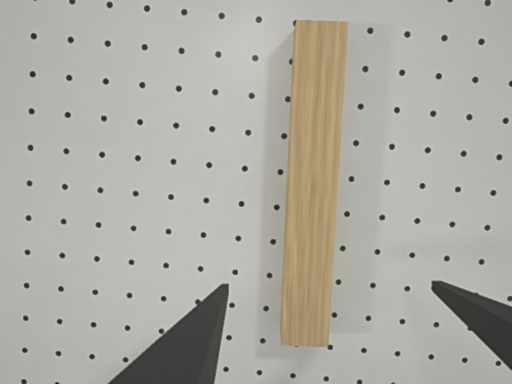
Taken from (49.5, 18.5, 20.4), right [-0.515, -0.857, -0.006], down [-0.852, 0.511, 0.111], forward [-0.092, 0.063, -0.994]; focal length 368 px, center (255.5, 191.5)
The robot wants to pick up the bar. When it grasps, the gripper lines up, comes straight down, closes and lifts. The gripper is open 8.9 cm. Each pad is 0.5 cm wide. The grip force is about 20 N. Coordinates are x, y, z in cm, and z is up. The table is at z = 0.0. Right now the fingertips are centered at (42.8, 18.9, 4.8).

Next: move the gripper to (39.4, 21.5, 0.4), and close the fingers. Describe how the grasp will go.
It's held firmly, and lifts cleanly.

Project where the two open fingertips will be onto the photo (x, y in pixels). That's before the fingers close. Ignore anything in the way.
(226, 331) and (382, 329)

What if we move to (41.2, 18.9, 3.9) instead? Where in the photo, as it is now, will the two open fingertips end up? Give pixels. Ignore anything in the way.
(248, 310) and (439, 307)

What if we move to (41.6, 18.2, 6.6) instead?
(255, 323) and (483, 320)
